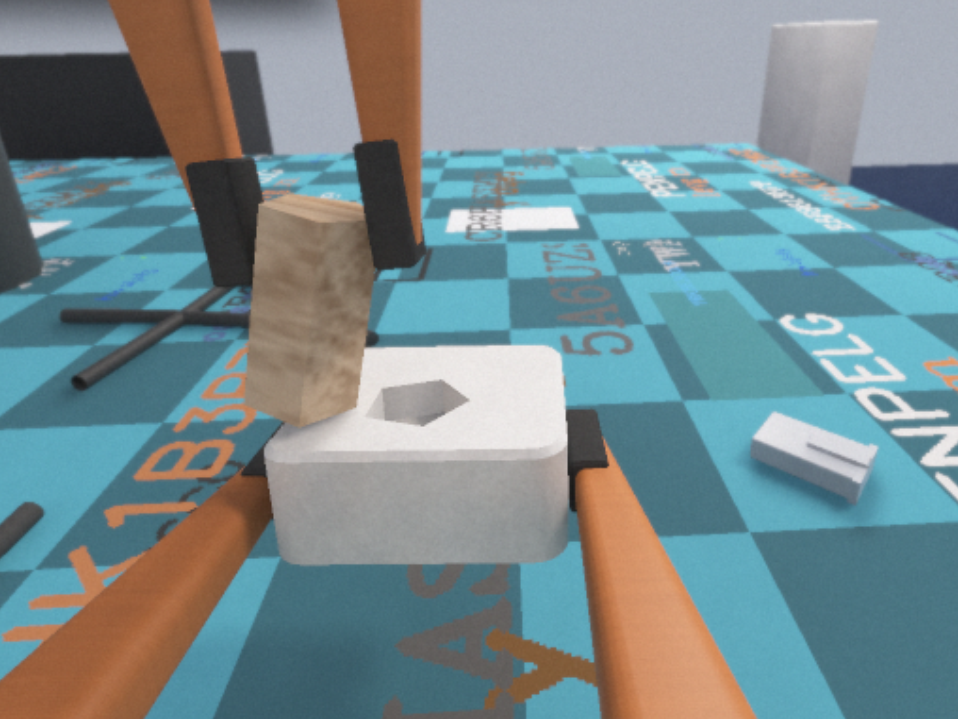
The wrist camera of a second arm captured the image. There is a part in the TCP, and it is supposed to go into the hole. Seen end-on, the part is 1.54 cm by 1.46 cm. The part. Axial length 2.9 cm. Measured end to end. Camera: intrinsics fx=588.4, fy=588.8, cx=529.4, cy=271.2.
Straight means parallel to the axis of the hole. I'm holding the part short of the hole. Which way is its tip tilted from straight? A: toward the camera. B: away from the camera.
B
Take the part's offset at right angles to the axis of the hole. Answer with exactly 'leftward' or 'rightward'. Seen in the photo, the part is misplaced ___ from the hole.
leftward
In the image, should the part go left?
No
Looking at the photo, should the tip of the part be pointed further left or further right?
It should be pointed further right.
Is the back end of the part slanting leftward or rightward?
It slants rightward.
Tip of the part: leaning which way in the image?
Left
